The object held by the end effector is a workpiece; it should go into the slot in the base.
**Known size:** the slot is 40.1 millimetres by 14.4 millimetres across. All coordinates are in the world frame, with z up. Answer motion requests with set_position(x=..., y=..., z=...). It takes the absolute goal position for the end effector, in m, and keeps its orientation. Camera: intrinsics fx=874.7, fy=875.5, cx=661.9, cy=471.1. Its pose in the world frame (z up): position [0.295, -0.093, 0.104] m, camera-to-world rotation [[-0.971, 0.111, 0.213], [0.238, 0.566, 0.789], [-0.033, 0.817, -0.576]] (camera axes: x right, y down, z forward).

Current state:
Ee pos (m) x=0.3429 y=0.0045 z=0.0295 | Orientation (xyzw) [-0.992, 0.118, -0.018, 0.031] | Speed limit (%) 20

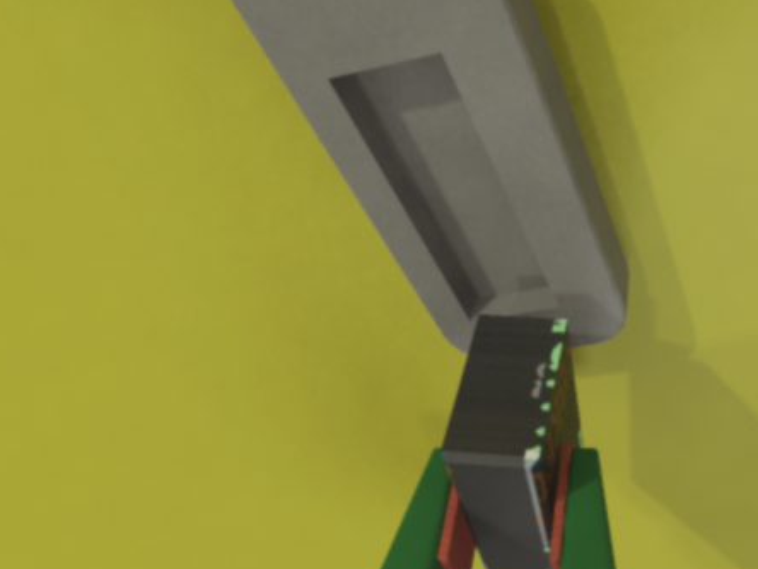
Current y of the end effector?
0.0045
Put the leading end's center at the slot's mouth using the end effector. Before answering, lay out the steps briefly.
Now at x=0.3429 y=0.0045 z=0.0295
Move by x=0.0001 y=-0.0331 z=-0.0057
x: 0.3429 + 0.0001 = 0.3430
y: 0.0045 - 0.0331 = -0.0286
z: 0.0295 - 0.0057 = 0.0238
Answer: set_position(x=0.3430, y=-0.0286, z=0.0238)
